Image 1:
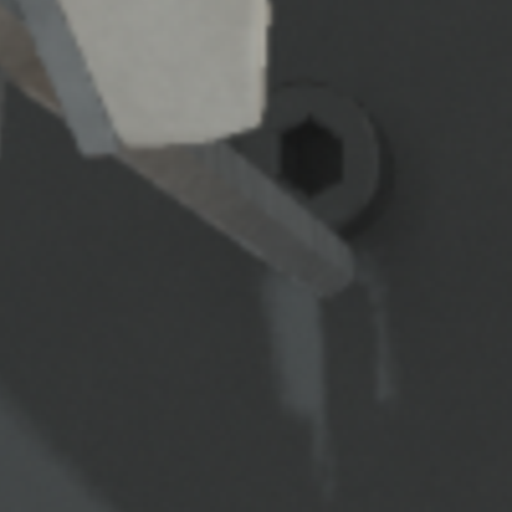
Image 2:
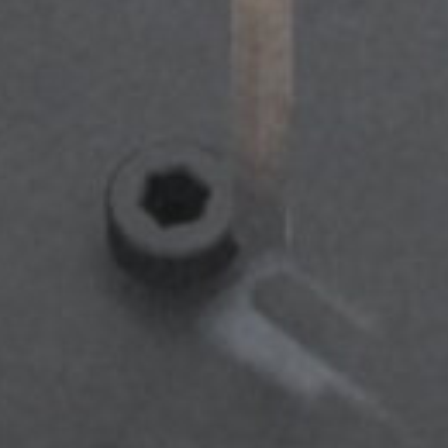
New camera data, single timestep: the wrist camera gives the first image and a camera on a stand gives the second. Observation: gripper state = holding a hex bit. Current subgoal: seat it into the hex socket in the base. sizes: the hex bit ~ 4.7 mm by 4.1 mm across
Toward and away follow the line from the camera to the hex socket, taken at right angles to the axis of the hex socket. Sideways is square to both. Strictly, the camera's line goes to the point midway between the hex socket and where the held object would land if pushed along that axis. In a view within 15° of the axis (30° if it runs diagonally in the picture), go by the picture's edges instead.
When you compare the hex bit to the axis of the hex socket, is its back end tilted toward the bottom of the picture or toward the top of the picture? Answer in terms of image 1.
Up

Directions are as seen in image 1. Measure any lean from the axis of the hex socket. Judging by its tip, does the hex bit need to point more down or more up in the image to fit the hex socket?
up

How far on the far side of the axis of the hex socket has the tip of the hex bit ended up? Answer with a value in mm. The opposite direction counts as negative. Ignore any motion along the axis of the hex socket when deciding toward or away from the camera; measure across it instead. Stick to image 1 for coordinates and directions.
-4.6

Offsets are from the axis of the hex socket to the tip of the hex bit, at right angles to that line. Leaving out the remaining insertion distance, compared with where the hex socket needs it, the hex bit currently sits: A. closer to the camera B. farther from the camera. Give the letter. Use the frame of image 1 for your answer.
A

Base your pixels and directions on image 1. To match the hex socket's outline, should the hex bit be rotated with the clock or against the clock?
with

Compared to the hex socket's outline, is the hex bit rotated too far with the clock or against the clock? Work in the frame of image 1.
against

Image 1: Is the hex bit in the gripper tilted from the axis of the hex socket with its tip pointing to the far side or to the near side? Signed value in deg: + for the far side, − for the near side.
+1

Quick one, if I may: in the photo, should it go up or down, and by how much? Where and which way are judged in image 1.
Up, 6.3 mm
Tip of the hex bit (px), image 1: (324, 266)
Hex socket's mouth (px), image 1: (307, 156)
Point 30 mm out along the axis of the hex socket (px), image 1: (175, 74)
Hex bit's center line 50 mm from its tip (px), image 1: (116, 106)
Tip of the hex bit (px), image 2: (261, 232)
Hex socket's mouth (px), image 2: (174, 195)
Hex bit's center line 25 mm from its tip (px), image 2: (262, 27)
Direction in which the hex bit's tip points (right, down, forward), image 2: [0.01, 0.52, 0.85]
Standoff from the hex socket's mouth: 1.6 mm
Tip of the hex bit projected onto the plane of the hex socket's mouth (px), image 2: (261, 243)
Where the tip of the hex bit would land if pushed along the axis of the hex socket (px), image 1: (330, 269)
